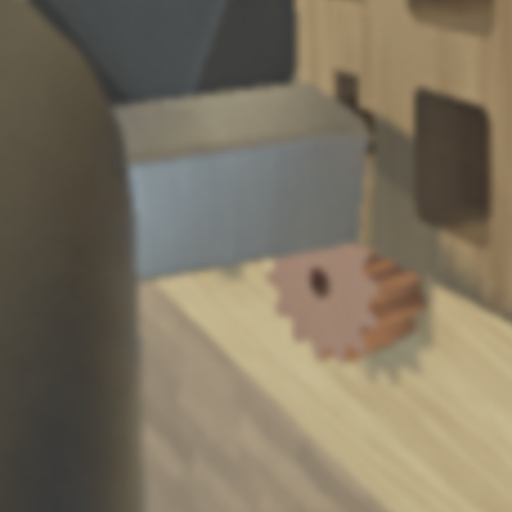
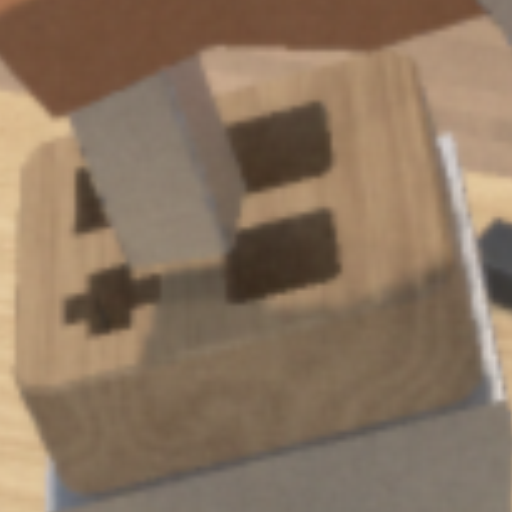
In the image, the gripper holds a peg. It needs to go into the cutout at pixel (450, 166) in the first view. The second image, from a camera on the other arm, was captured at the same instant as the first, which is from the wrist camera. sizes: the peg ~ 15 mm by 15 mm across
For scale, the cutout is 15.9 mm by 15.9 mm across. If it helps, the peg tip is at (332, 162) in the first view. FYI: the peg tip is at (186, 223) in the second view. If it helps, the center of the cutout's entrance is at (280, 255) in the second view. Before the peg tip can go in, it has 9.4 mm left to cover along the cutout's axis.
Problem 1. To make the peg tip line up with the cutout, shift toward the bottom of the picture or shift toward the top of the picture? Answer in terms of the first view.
down
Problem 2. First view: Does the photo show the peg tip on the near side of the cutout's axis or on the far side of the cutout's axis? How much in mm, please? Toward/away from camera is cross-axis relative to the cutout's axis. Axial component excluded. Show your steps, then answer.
The first view: leading end at (332, 162), cutout at (450, 166)
The second view: leading end at (186, 223), cutout at (280, 255)
Let g be the gap along the axis, d the offset away from the first view's camera, and s the offset downward in the first view
s ≈ -2.5 mm
In the first view it looks 13.4 mm out along the axis: 0.85 g + 0.53 d + 0.01 s = 13.4
In the second view it looks -10.4 mm across the axis (right is positive): -0.99 d + 0.13 s = -10.4
Solving: g = 9.4 mm, d = 10.2 mm
=> 10.2 mm to the far side
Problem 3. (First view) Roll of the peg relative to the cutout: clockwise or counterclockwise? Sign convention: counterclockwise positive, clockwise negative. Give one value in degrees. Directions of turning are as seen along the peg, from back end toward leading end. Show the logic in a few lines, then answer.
Across its leading end, its midline runs from (328, 221) to (336, 100)
Matched to the cutout, that would run from (333, 225) to (330, 97)
So it's rolled about 10° clockwise
=> -10
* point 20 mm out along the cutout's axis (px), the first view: (290, 192)
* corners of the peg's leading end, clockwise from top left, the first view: (306, 78), (368, 124), (358, 249), (299, 196)
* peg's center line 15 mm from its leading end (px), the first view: (212, 180)
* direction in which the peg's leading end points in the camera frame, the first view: [0.94, -0.12, 0.31]
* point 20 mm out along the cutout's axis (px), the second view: (239, 139)
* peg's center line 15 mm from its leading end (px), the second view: (152, 135)
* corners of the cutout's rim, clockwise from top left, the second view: (221, 234), (332, 205), (342, 278), (226, 308)
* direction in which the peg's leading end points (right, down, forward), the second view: [0.27, 0.74, 0.61]
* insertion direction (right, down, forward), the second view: [0.27, 0.74, 0.61]
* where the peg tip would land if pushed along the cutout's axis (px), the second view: (206, 277)
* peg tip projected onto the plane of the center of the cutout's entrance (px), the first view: (402, 151)
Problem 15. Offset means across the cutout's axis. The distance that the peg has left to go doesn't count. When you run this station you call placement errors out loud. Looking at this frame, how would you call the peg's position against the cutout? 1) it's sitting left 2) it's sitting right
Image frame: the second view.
1
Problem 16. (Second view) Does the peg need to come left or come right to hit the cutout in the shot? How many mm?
Right, 10.4 mm
